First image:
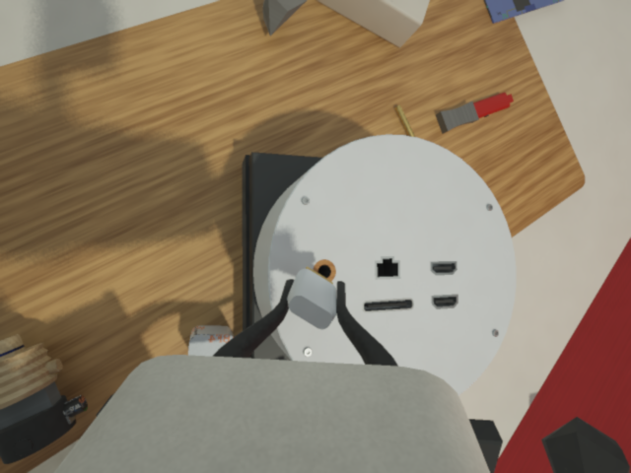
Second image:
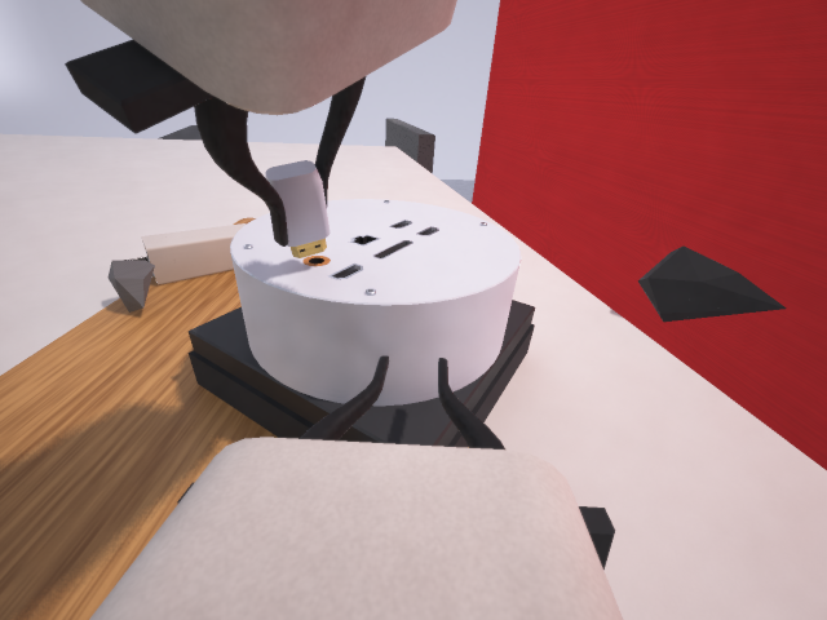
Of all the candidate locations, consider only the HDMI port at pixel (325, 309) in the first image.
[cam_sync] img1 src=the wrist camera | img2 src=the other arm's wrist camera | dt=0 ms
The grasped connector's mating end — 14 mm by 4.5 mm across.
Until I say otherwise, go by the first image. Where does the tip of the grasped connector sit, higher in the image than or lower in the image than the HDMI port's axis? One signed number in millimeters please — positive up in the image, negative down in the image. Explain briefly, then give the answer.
Leading end at [317, 278], HDMI port at [325, 309]
Gap along the axis ≈ 6.6 mm
Pushed straight in, it lands at [313, 277]
Its miss has a component of 27.0 px up in the image
Scale that way ≈ 2.16 px/mm
Offset = 27.0 / 2.16 = 12.5 mm
Answer: 12.5
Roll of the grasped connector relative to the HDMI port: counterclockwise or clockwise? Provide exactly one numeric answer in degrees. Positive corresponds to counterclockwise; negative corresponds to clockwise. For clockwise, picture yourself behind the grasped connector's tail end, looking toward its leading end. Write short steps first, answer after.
Across its leading end, its midline runs from [304, 270] to [330, 286]
Matched to the HDMI port, that would run from [301, 277] to [333, 278]
So it's rolled about 31° clockwise
Answer: -31
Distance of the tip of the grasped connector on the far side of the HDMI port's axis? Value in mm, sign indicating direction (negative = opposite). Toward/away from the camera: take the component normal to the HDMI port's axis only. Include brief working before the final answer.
The first image: leading end at [317, 278], HDMI port at [325, 309]
The second image: leading end at [310, 251], HDMI port at [348, 271]
Let g be the gap along the axis, d the offset away from the first image's camera, and s the offset downward in the first image
s ≈ -12.5 mm
In the first image it looks -8.3 mm out along the axis: 0.35 g + 0.93 d + 0.1 s = -8.3
In the second image it looks 8.4 mm out along the axis: 0.91 g + 0.21 d - 0.37 s = 8.4
Solving: g = 6.5 mm, d = -10.0 mm
Answer: -10.0
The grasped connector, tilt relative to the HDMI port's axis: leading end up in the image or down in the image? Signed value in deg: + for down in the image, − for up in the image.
-20
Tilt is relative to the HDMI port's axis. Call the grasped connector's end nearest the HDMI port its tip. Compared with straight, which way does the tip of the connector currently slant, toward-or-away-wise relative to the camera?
Away from the camera
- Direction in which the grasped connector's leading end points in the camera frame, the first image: [0.07, -0.18, 0.98]
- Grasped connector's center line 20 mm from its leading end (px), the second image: [301, 214]
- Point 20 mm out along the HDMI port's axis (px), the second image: [346, 224]
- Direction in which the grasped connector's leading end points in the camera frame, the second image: [-0.07, 0.55, 0.83]
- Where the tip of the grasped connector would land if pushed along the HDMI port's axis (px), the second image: [311, 266]
